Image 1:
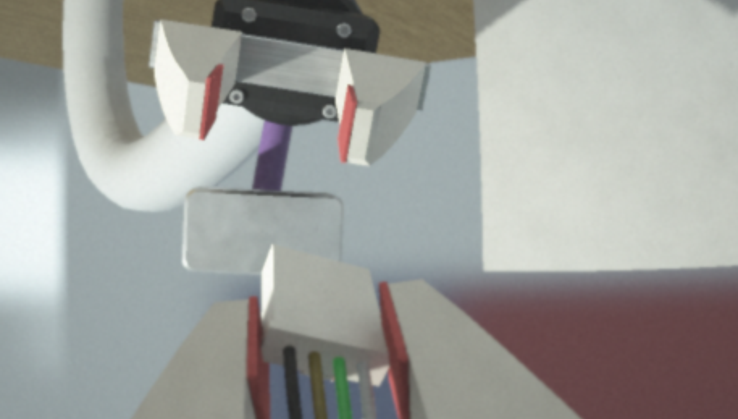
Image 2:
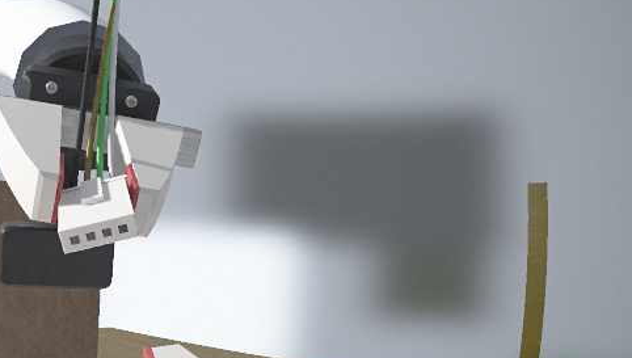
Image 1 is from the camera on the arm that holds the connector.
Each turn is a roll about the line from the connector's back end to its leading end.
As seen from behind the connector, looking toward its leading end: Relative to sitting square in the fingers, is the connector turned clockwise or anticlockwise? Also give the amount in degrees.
24.5° clockwise

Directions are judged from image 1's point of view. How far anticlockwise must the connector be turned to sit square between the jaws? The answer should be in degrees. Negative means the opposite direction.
24.5

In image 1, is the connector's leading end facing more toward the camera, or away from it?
away

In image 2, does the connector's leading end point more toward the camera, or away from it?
toward

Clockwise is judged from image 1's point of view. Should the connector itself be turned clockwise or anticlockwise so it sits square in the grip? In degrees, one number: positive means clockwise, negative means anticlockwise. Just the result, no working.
-24.5
